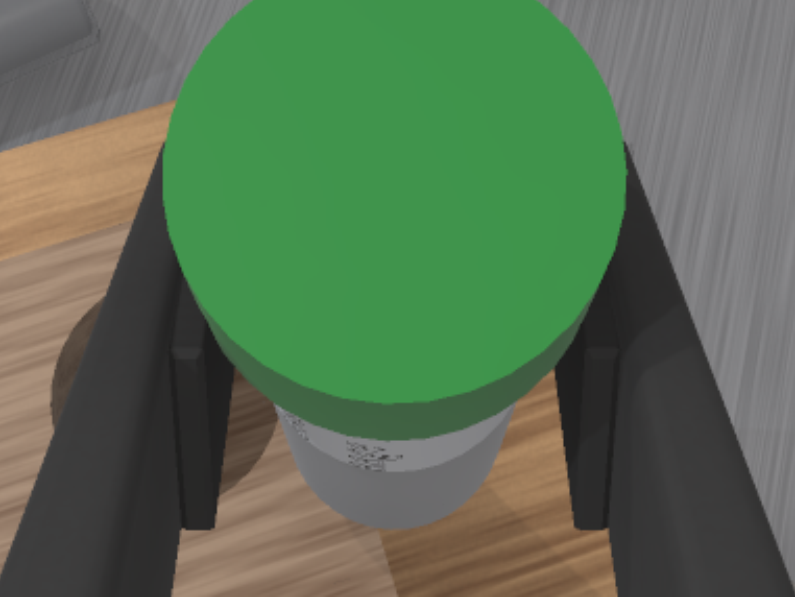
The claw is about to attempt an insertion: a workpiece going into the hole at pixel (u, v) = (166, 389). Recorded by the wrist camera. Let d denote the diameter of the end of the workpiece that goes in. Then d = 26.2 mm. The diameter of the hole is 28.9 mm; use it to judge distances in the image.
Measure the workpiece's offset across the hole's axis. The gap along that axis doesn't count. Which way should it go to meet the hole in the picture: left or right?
Left

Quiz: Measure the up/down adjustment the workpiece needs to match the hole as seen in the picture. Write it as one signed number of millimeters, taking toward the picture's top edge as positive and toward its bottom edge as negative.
+3.8 mm

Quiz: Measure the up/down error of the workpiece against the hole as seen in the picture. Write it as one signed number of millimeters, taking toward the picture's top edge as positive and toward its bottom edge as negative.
-3.8 mm
